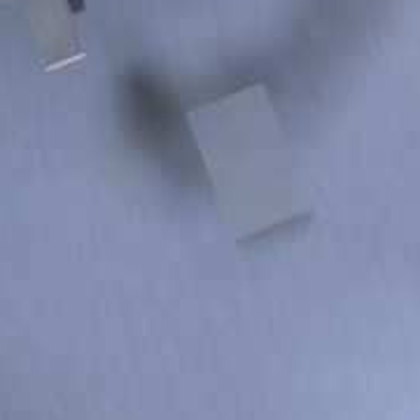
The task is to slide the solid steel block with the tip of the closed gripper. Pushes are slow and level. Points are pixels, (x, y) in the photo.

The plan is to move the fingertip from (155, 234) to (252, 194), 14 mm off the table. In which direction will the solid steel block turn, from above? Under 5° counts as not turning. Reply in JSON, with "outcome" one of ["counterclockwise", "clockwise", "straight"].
{"outcome": "counterclockwise"}

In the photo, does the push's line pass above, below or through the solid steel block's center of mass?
Below it

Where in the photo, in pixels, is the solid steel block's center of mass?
(251, 165)

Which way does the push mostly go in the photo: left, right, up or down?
right
